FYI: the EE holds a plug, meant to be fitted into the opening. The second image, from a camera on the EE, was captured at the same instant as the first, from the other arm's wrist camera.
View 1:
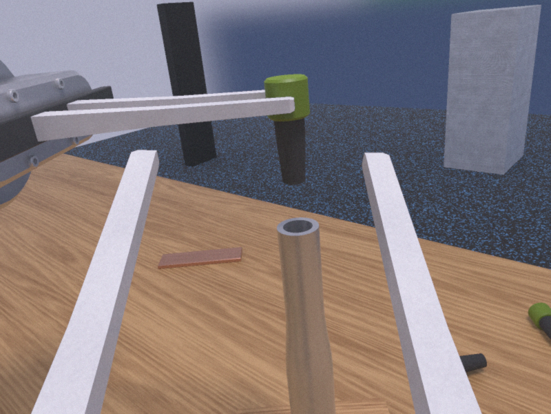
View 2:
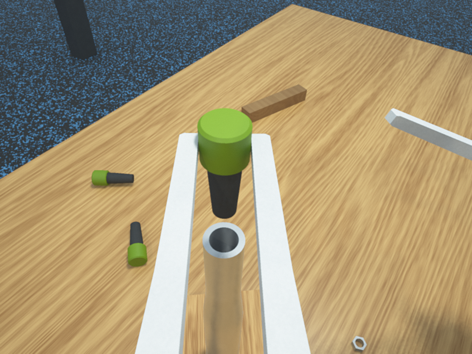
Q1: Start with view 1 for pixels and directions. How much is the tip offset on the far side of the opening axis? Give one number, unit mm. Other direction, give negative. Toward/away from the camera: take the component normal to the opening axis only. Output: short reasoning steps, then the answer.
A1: View 1: tip at [294, 180], opening at [297, 226]
View 2: tip at [224, 209], opening at [223, 239]
Let g be the gap along the axis, d the offset away from view 1's camera, and s the offset to the right in view 1
s ≈ 0.1 mm
In view 1 it looks 19.2 mm out along the axis: 0.91 g + 0.42 d = 19.2
In view 2 it looks 0.0 mm across the axis (right is positive): -1.0 d - 0.06 s = 0.0
Solving: g = 21.1 mm, d = 0.0 mm
So: 0.0
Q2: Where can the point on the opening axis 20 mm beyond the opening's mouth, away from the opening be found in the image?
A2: [294, 183]
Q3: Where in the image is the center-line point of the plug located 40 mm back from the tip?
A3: [286, 83]
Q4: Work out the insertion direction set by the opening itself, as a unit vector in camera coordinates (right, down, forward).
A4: [0.09, 0.92, 0.38]
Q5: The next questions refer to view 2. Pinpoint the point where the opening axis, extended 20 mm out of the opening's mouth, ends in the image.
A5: [224, 211]
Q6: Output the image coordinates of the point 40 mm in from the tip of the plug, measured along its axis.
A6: [224, 129]
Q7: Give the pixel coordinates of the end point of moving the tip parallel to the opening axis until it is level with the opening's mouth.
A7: [224, 239]
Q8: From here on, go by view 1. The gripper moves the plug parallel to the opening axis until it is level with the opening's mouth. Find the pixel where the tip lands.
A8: [297, 226]
